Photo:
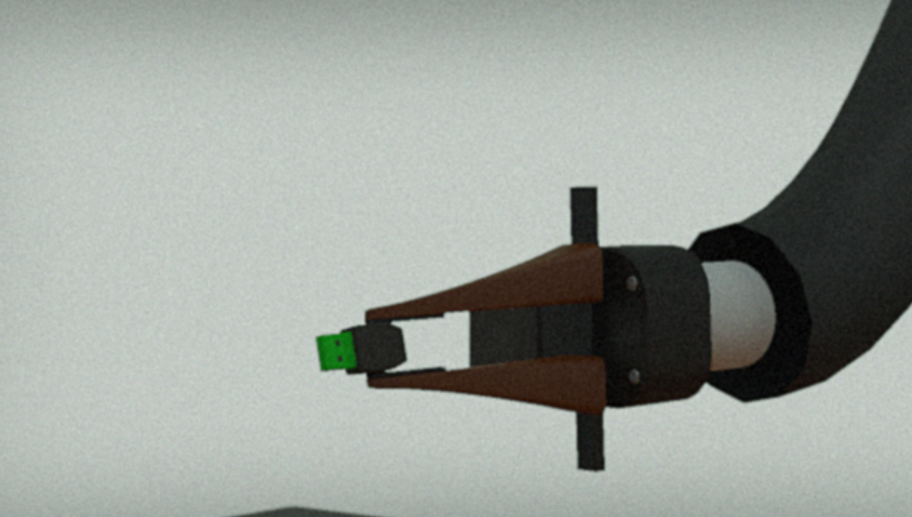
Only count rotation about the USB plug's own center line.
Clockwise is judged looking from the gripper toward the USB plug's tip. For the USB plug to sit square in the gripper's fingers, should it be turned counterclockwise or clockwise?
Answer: counterclockwise
